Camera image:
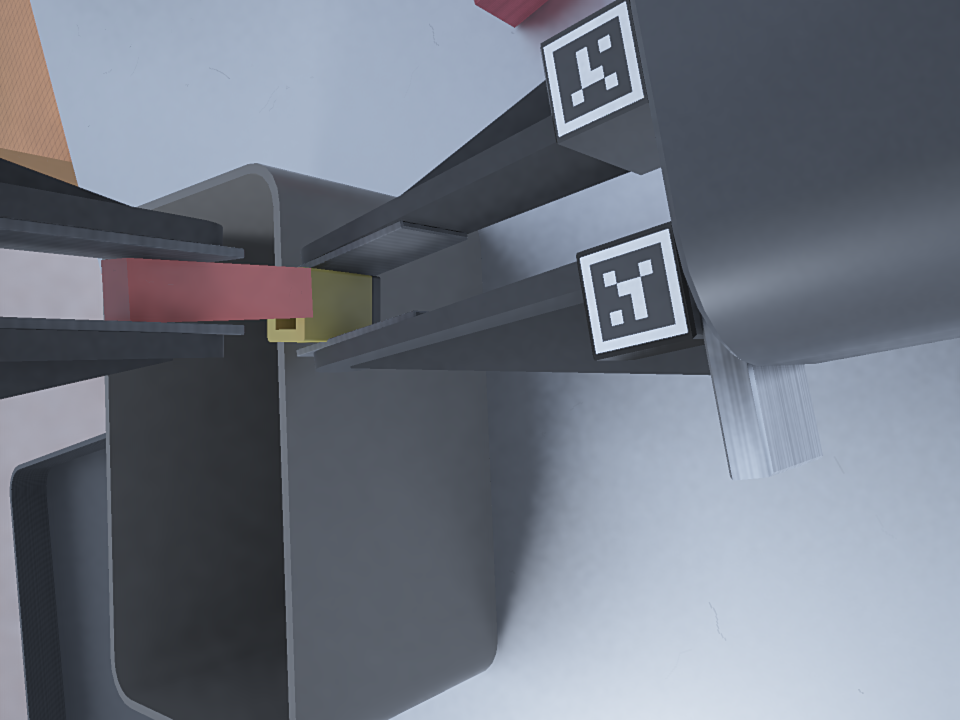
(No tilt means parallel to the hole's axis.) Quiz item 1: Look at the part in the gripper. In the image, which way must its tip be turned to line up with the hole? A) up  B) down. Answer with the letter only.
B
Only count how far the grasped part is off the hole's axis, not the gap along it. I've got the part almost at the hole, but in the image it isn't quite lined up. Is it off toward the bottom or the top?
top
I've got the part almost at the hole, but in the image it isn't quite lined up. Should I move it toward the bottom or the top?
bottom
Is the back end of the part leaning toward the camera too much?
Yes
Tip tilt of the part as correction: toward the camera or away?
As correction, the tip should be tilted 7° toward the camera.
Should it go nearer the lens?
No
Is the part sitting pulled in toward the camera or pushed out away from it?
Pulled in toward the camera, 5.2 mm.
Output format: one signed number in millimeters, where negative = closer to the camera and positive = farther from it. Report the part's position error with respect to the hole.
-5.2
